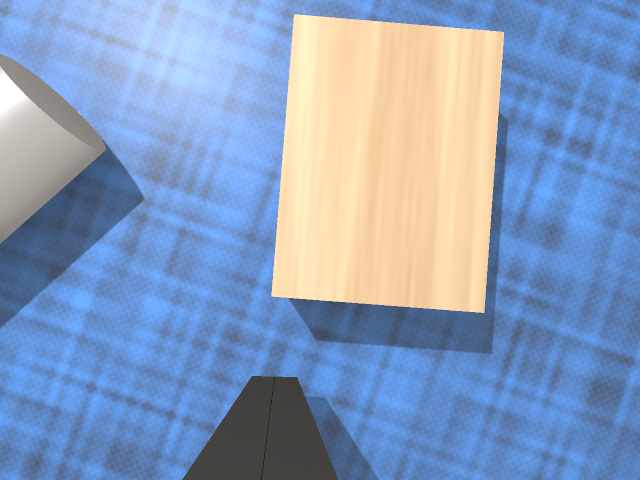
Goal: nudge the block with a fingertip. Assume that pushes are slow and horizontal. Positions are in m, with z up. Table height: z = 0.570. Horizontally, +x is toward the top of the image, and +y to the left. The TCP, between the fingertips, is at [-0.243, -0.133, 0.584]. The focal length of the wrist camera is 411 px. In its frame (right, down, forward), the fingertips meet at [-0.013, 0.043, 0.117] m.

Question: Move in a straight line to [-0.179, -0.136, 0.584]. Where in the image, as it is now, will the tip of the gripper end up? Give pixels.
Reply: [284, 167]

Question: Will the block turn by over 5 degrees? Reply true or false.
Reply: true
